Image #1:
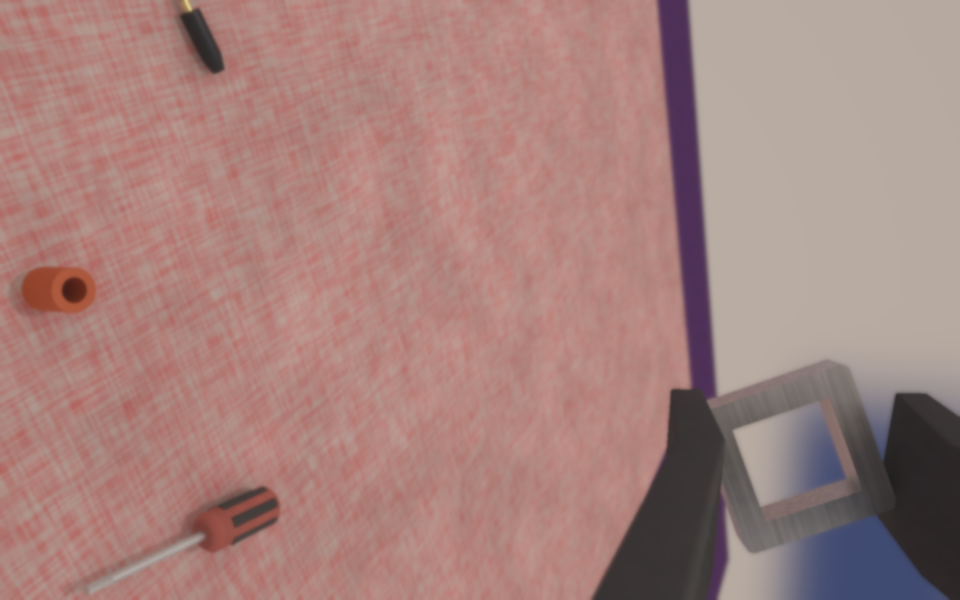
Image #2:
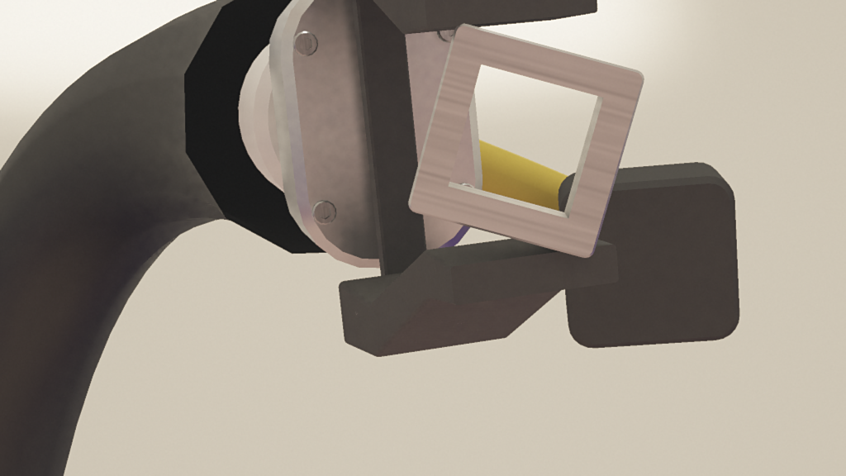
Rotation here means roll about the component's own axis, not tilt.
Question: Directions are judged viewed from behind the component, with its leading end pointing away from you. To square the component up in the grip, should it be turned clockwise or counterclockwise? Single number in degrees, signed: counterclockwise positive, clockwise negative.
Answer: -21
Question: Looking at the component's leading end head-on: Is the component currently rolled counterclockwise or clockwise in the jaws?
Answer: clockwise
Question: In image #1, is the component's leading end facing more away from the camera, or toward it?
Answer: away
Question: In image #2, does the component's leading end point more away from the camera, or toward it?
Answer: toward
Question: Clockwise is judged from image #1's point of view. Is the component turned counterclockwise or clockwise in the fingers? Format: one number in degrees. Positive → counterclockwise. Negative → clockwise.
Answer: 21
